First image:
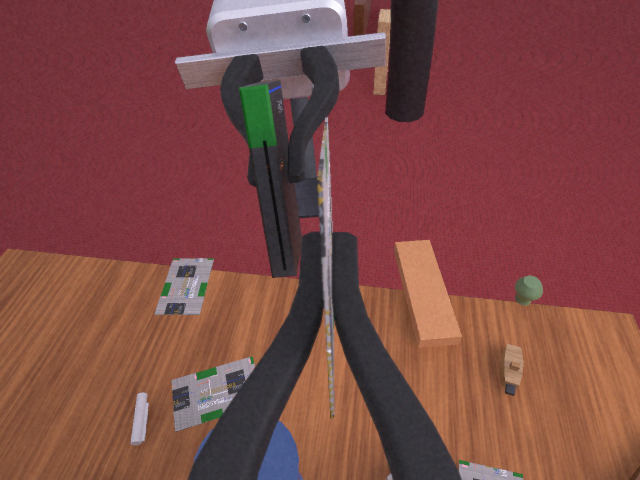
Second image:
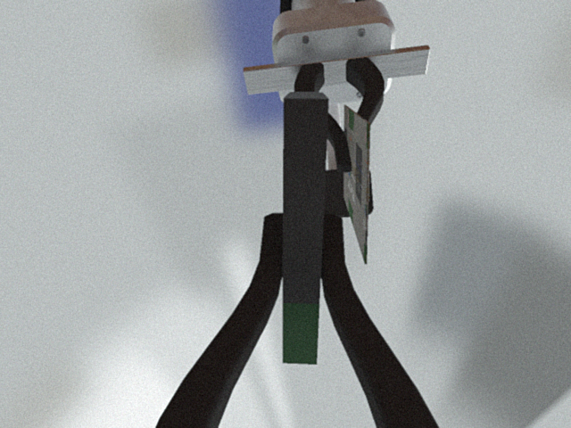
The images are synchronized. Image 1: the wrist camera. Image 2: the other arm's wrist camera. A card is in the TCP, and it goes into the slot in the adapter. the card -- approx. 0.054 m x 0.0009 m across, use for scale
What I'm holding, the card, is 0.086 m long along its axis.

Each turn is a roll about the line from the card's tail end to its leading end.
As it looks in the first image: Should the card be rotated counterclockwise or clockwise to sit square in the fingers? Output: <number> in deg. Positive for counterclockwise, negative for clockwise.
-3.4
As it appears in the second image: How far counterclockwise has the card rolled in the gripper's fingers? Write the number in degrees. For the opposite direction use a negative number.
-3.4
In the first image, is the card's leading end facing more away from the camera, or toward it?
away
